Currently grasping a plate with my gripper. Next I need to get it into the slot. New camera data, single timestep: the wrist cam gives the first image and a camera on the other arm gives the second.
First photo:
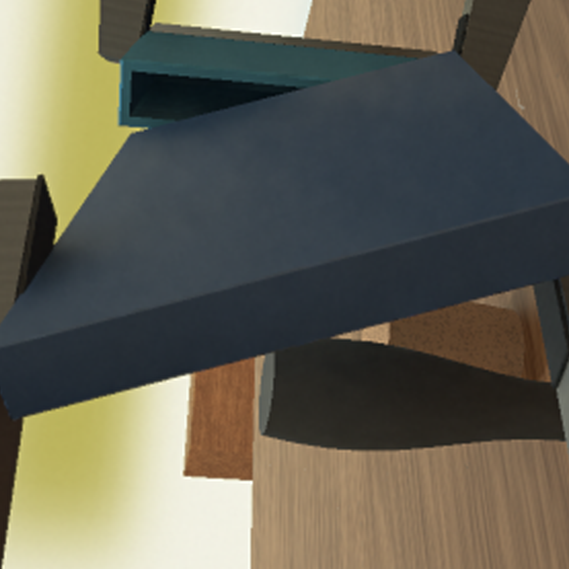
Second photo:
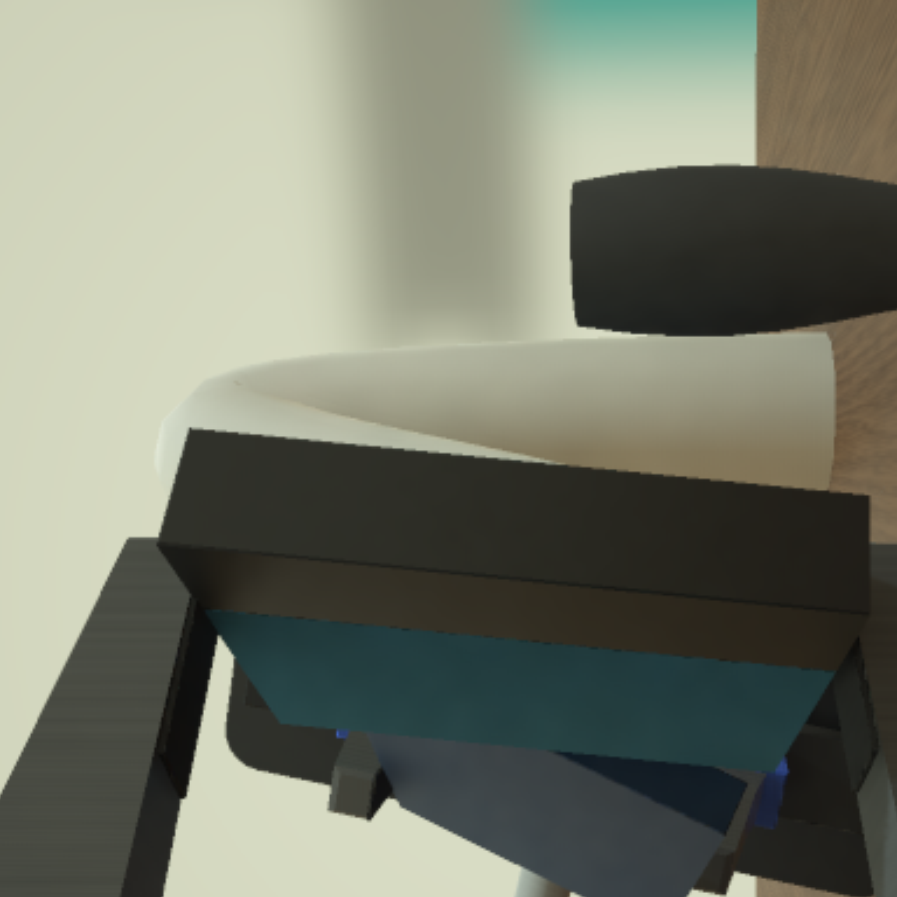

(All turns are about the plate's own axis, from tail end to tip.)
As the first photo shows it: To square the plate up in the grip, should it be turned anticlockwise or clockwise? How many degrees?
clockwise, 14 degrees
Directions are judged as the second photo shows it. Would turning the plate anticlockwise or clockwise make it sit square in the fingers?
anticlockwise
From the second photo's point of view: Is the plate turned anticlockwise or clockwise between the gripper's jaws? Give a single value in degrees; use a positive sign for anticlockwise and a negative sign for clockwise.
-14
